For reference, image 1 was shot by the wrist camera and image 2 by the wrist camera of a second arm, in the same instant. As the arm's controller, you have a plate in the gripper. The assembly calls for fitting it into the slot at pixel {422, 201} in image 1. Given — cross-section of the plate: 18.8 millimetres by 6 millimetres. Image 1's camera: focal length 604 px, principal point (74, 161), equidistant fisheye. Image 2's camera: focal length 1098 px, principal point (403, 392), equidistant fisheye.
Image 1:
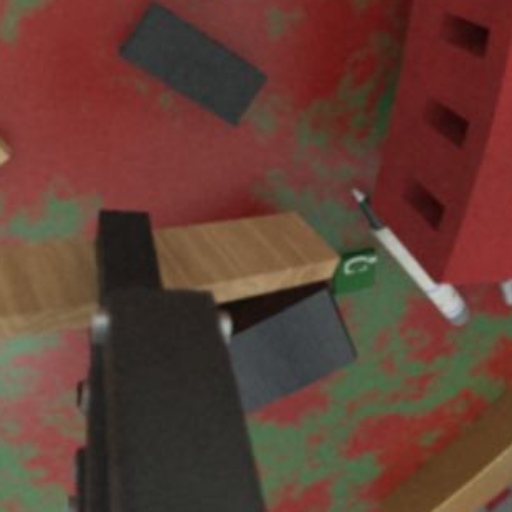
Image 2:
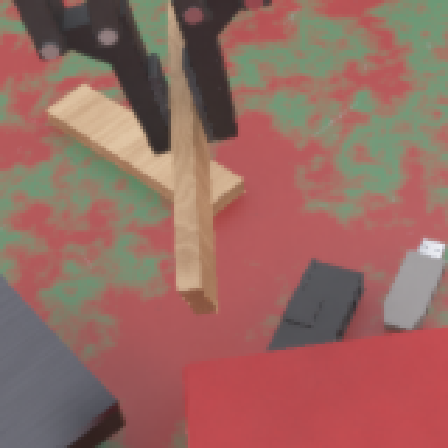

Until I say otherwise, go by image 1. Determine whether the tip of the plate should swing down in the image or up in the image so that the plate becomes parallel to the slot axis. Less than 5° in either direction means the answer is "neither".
down
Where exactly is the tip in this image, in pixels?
(313, 243)
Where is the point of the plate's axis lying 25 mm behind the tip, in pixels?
(232, 258)
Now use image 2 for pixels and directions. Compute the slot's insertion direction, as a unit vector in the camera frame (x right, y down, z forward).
[0.18, 0.81, -0.56]
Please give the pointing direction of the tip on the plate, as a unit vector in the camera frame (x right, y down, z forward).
[0.11, 0.96, -0.25]
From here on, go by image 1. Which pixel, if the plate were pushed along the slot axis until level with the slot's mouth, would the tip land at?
(415, 242)
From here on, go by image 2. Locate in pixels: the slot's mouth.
(253, 400)
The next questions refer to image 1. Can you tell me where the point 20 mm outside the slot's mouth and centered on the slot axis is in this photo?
(357, 200)
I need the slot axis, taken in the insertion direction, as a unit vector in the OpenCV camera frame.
[1.00, 0.04, 0.03]
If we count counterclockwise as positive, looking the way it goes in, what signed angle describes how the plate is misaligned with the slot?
-7.4°
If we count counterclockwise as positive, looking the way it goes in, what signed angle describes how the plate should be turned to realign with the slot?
7.4°
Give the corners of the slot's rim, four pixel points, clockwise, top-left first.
(408, 172), (445, 207), (437, 232), (401, 196)
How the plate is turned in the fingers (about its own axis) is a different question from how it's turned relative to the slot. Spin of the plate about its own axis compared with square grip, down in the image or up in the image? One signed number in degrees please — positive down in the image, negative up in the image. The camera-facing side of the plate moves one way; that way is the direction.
0.5
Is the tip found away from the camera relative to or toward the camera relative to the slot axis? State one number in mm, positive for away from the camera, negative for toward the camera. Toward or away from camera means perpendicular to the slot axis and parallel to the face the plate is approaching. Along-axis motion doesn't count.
3.0
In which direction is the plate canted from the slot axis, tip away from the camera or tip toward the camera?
away
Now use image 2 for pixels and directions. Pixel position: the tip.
(198, 302)
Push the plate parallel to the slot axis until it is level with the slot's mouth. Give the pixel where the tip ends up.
(207, 401)
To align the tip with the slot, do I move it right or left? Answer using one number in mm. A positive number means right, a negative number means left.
10.9
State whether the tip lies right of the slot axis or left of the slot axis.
left
